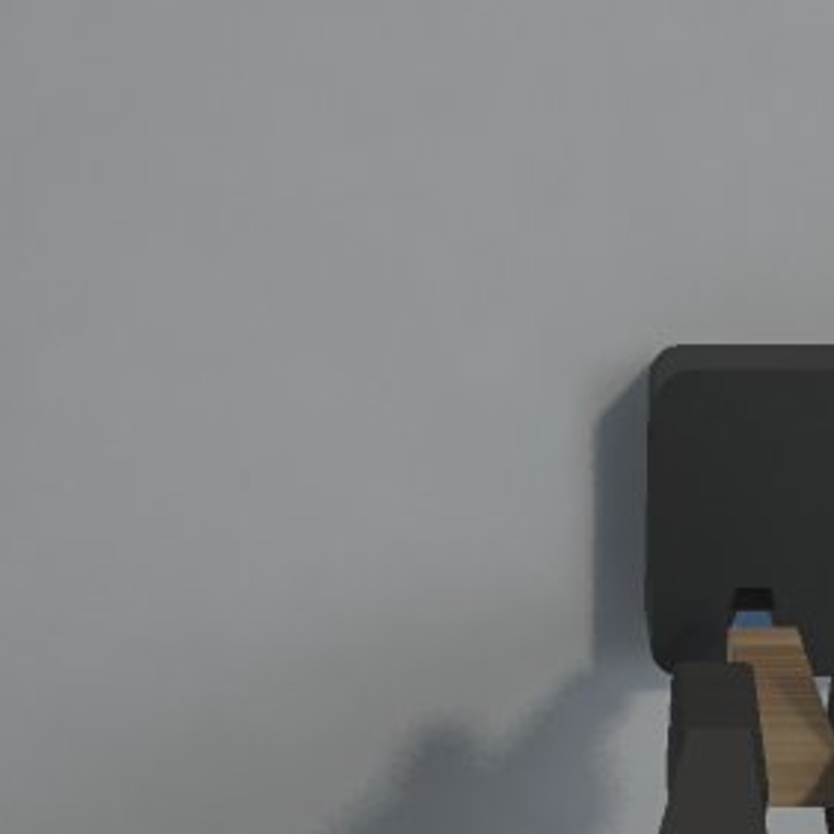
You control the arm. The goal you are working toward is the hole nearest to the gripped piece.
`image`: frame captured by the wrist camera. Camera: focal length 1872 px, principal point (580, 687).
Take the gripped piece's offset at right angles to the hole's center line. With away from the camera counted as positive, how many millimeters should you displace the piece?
1 mm
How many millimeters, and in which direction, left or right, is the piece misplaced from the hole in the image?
1 mm, left
